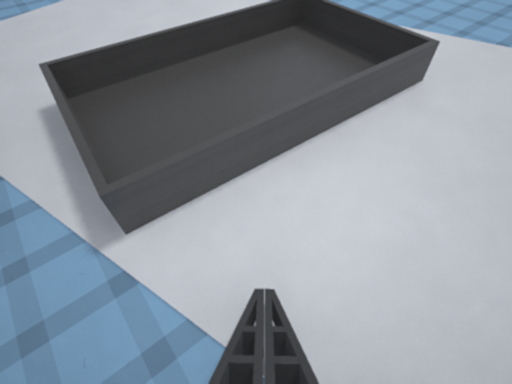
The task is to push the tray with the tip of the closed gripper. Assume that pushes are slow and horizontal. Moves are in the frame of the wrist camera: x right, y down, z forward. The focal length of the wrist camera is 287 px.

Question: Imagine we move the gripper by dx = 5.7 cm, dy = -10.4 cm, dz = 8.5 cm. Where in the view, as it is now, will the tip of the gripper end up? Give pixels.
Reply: (350, 84)

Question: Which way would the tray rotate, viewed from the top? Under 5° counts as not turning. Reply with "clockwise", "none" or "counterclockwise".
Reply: counterclockwise
